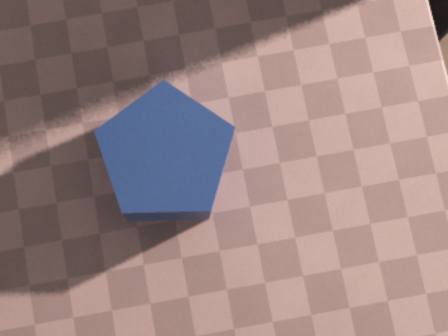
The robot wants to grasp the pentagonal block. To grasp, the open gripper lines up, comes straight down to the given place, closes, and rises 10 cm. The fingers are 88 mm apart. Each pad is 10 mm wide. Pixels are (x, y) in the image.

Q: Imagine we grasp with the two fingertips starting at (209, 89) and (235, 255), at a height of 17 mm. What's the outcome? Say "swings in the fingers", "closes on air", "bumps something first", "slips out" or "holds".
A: slips out
